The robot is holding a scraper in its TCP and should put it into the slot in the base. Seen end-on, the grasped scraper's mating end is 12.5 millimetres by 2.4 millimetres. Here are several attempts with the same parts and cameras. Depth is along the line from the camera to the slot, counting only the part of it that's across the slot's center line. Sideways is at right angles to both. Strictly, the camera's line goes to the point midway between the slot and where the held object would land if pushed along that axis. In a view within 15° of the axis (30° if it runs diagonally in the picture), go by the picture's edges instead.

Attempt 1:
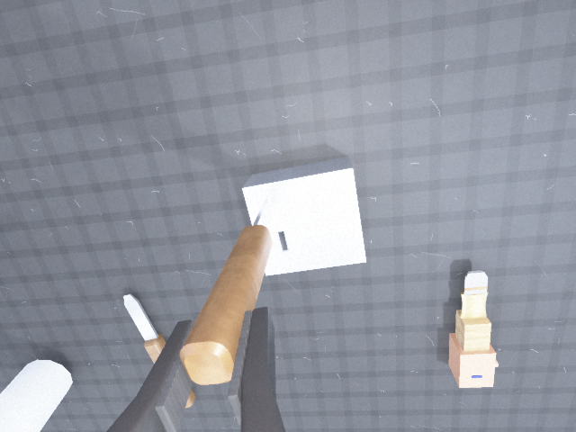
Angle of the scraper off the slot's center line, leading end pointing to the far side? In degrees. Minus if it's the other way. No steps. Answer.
0.0

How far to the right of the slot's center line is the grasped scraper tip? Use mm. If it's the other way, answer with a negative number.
-14.4
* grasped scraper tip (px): (270, 204)
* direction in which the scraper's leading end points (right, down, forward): [0.09, -0.38, 0.92]

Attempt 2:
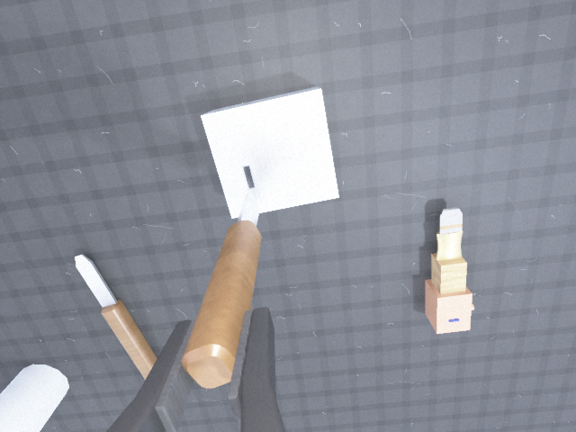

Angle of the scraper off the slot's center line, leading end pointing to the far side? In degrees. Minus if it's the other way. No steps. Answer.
-1.5

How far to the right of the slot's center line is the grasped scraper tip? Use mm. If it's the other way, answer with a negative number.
6.8
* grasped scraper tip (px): (253, 197)
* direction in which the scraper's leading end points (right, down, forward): [0.00, -0.42, 0.91]

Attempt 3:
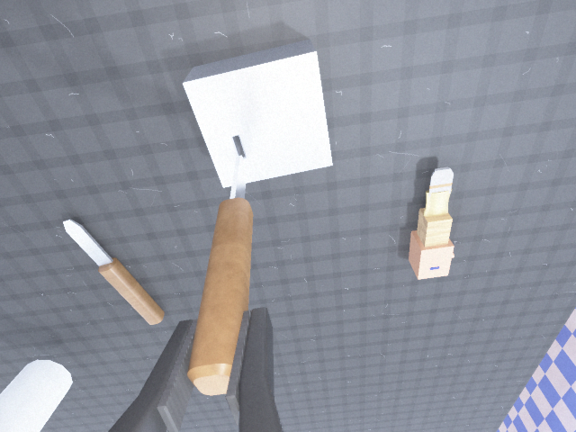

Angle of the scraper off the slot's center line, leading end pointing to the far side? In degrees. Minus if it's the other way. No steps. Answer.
-0.7

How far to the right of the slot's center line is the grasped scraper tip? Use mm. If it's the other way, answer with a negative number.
2.8
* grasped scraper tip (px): (242, 159)
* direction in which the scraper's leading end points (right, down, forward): [-0.05, -0.62, 0.79]

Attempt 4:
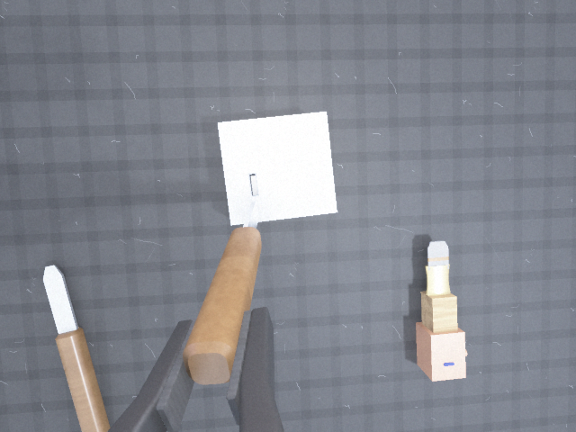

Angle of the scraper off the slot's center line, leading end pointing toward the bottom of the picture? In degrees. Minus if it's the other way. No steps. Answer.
-17.3

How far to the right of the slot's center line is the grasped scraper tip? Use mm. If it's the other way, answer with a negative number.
1.7
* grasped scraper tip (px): (256, 206)
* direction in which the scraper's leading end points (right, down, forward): [0.01, -0.37, 0.93]

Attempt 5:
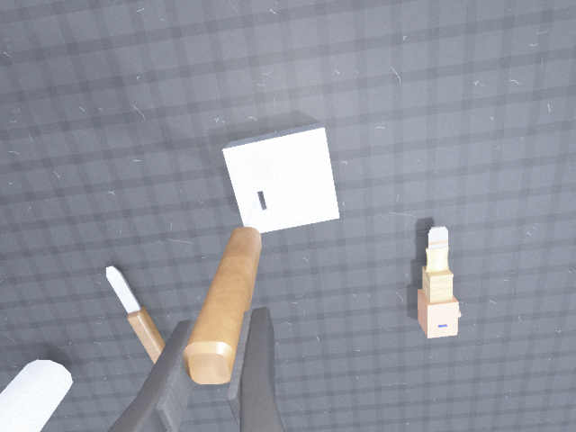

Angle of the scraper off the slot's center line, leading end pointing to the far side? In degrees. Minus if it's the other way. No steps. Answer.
0.0

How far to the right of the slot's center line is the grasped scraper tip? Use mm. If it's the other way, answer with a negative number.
-2.7
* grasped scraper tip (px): (256, 206)
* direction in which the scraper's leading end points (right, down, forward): [0.01, -0.37, 0.93]

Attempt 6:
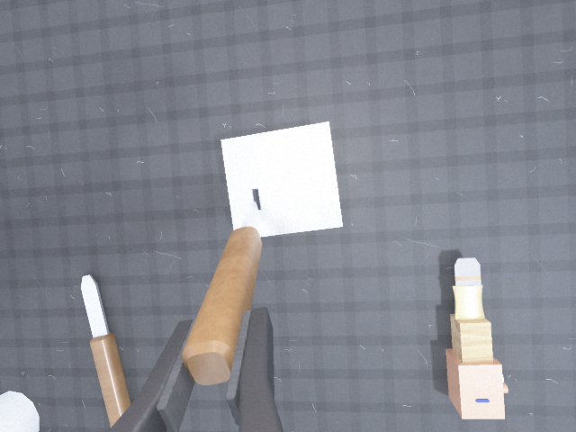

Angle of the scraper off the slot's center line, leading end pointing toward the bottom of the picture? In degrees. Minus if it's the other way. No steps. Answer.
-18.8

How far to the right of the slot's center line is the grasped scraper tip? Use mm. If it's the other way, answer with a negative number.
0.6
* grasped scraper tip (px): (256, 206)
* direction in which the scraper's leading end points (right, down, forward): [0.01, -0.37, 0.93]

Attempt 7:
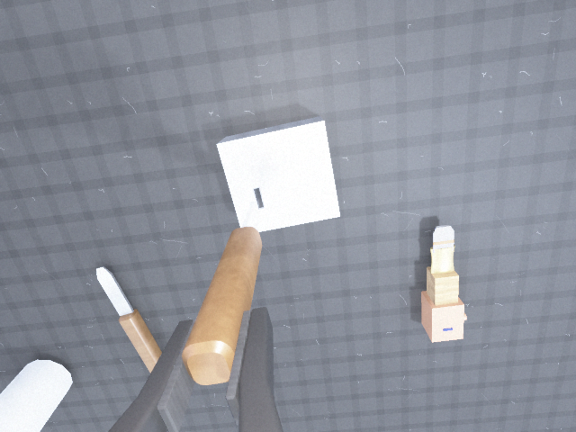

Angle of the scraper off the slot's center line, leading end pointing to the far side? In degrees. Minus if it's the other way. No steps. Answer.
0.0

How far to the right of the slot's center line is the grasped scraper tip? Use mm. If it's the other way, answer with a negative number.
0.0
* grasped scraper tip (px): (256, 206)
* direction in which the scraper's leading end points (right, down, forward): [0.01, -0.37, 0.93]

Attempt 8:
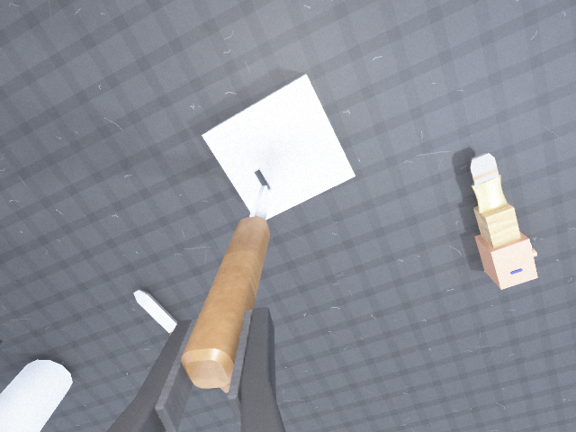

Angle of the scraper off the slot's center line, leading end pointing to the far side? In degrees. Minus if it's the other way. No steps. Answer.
-3.7

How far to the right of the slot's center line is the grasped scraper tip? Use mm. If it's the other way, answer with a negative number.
4.5
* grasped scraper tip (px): (267, 190)
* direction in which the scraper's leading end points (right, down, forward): [0.07, -0.46, 0.89]
